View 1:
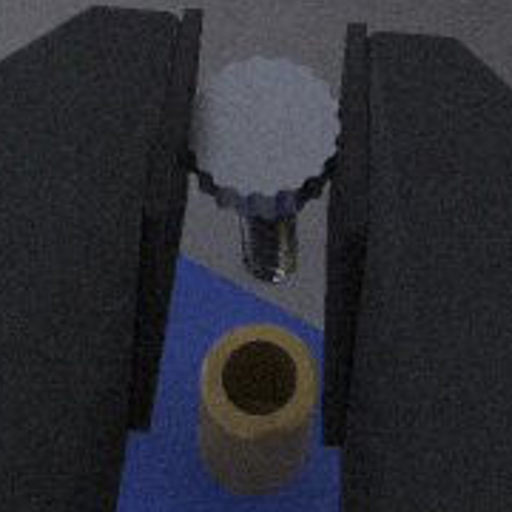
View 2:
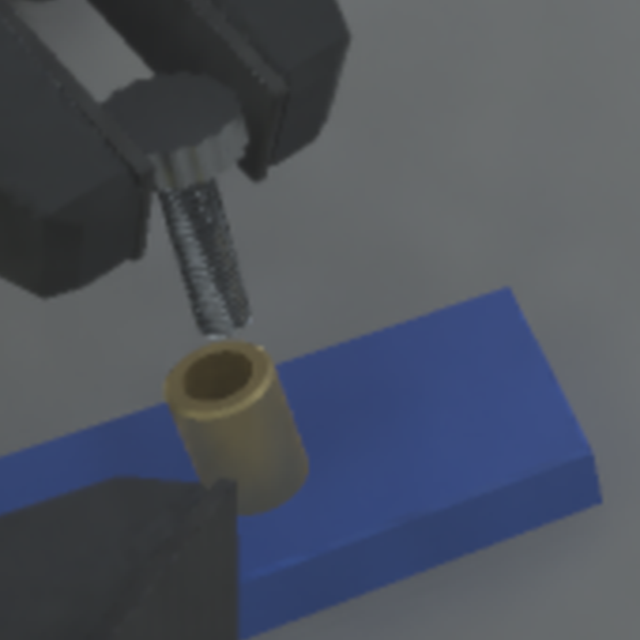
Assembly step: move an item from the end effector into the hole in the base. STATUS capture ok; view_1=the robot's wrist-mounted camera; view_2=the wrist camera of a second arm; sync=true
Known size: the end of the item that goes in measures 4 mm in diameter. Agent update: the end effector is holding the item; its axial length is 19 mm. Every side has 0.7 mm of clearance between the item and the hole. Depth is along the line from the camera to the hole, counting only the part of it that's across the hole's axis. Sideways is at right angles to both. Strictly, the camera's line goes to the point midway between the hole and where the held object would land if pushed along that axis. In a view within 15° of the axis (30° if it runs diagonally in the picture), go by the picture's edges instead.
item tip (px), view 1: (270, 258)
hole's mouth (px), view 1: (259, 377)
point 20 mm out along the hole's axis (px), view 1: (272, 256)
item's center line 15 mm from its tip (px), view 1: (265, 155)
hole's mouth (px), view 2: (217, 375)
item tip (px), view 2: (224, 321)
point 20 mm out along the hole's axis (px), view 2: (141, 183)
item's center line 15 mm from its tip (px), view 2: (179, 159)
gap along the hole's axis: 9 mm
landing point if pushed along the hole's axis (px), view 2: (255, 403)
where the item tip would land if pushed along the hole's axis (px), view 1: (265, 312)
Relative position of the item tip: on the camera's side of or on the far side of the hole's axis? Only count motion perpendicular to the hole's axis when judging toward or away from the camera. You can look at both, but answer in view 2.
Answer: camera's side
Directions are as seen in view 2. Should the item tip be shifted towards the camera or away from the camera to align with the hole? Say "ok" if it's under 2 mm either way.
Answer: away
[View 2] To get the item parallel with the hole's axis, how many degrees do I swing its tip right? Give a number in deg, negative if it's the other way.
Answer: 3.6
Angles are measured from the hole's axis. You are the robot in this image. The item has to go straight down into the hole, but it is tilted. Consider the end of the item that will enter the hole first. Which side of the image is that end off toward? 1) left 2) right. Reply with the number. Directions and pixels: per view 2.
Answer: 1
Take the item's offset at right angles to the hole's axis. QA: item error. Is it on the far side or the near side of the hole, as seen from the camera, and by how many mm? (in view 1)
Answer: Far side, 5 mm
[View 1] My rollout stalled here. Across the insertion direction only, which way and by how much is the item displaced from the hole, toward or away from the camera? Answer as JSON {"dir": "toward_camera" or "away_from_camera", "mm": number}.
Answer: {"dir": "away_from_camera", "mm": 5}
